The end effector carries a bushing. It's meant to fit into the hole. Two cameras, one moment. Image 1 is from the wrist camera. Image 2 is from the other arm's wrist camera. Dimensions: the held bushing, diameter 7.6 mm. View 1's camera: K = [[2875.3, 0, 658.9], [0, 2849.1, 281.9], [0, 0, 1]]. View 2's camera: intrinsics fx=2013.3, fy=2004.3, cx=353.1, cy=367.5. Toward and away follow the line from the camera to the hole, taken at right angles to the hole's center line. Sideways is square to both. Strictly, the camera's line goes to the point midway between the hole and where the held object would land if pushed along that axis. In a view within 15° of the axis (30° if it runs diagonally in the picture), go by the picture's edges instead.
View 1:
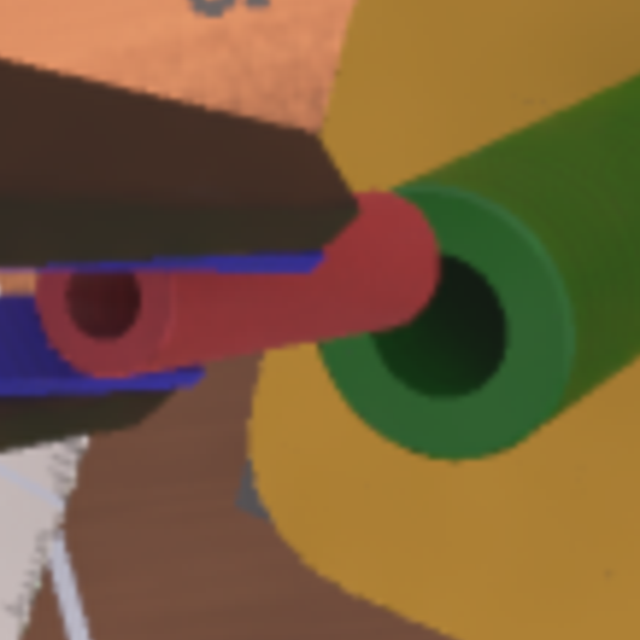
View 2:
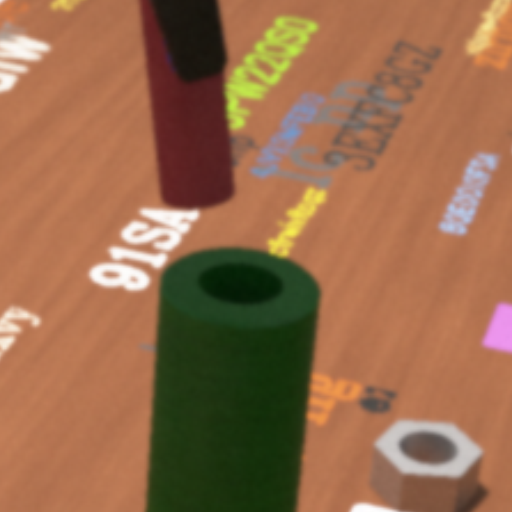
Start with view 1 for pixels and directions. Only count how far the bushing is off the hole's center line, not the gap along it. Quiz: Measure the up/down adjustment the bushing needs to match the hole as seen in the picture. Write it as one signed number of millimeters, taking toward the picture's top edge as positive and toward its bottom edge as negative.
-5 mm
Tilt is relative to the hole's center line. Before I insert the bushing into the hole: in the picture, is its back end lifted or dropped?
Lifted
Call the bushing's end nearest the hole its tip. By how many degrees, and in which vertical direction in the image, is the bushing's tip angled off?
8.9° down
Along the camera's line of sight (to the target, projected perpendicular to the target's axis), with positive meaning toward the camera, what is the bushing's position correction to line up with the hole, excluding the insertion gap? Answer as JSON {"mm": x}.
{"mm": -3}
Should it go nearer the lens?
No
